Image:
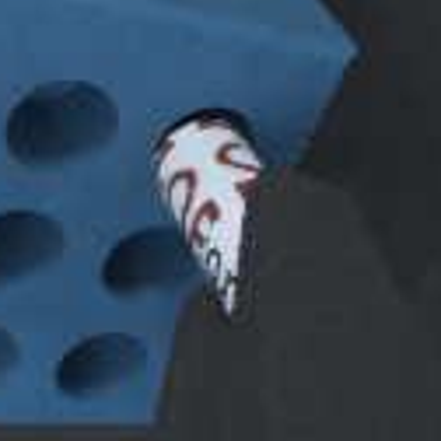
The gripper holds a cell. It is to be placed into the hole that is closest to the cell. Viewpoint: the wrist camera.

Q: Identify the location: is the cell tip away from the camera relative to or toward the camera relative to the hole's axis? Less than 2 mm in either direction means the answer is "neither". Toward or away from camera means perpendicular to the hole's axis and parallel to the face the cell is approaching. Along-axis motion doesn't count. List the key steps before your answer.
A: Leading end at (198, 159), hole at (205, 151)
Gap along the axis ≈ 2.5 mm
Pushed straight in, it lands at (193, 149)
Its miss has a component of 6.7 px toward the camera
Scale that way ≈ 4.99 px/mm
Offset = 6.7 / 4.99 = 1.3 mm
So: neither
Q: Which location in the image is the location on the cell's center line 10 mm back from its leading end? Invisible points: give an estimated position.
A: (224, 199)
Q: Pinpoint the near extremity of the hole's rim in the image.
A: (187, 114)
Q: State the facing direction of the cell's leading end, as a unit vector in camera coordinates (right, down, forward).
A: [-0.40, -0.46, 0.79]
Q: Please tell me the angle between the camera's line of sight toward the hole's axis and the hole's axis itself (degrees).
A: 42
